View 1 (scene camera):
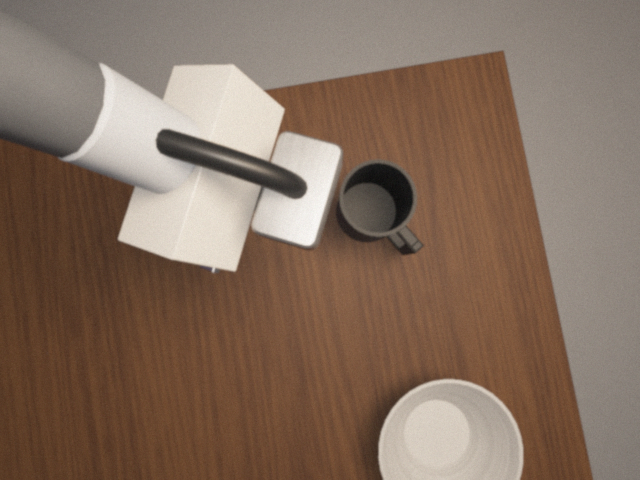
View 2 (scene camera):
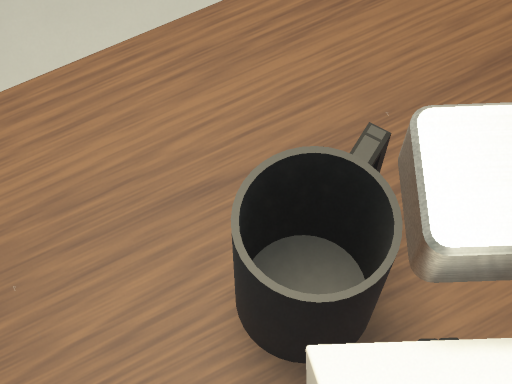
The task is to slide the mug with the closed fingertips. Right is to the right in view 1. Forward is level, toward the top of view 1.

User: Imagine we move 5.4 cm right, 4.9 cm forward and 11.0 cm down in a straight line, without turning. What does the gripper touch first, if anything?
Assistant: The mug
